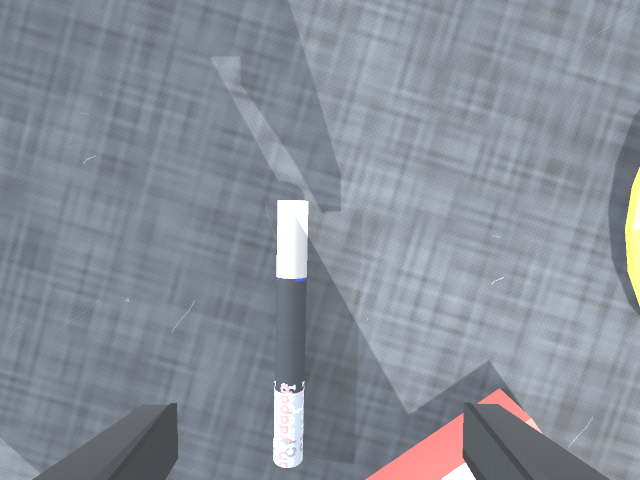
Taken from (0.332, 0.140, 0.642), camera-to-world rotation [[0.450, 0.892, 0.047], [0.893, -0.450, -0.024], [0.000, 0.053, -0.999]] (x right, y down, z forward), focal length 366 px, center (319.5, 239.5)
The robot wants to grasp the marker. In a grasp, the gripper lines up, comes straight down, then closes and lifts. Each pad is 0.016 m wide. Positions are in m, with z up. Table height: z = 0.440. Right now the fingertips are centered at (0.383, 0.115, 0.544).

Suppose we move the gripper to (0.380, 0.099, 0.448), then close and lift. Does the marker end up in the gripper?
Yes.

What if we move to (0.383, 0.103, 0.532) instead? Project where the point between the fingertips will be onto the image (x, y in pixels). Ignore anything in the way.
(287, 423)

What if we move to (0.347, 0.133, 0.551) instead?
(318, 287)
